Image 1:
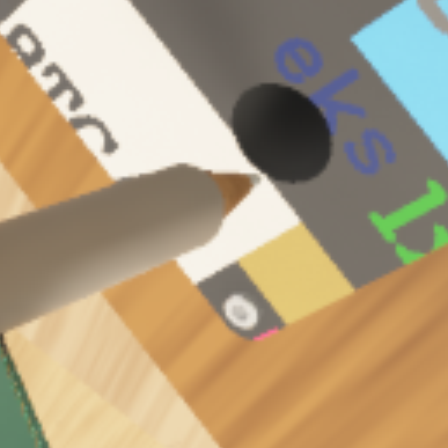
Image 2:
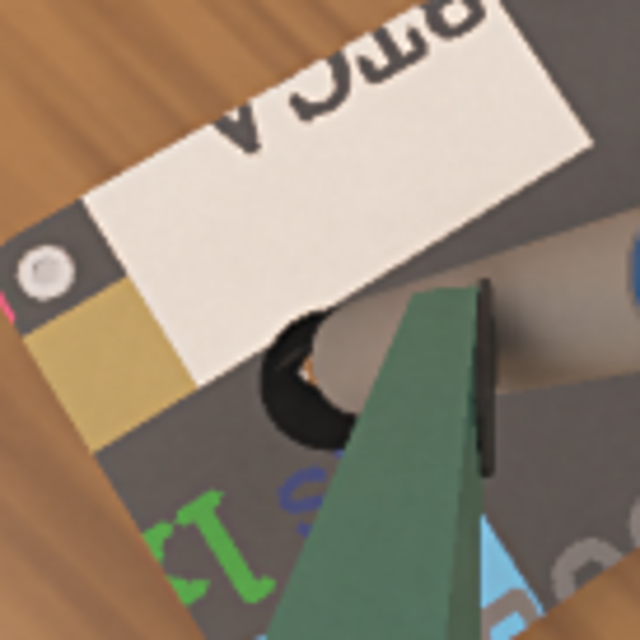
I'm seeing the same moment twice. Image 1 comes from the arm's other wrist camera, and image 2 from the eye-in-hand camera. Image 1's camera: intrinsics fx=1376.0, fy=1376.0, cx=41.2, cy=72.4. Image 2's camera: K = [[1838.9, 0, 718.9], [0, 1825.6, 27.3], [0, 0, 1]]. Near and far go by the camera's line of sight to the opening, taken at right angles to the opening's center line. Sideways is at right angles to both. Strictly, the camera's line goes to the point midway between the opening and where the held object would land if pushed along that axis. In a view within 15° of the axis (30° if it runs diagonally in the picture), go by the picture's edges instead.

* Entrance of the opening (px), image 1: (280, 133)
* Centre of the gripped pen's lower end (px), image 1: (258, 178)
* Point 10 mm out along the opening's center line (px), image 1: (248, 164)
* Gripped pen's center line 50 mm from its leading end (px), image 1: (49, 258)
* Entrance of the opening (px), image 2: (333, 378)
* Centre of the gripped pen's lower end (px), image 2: (306, 372)
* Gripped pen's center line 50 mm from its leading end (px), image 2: (486, 328)
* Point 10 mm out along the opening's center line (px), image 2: (334, 368)
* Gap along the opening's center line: 8.3 mm
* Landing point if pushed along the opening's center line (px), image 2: (306, 380)
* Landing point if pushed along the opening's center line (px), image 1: (285, 152)
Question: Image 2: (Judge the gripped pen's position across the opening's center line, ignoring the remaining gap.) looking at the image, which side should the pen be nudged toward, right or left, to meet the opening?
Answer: right
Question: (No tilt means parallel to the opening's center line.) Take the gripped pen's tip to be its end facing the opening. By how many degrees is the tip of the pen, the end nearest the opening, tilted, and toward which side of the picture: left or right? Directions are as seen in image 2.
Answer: 16.7° to the left
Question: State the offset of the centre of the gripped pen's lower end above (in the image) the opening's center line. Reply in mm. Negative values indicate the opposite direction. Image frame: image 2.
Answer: -0.3
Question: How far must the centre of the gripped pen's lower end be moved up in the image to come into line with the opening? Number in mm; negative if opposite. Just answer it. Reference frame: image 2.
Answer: 0.3
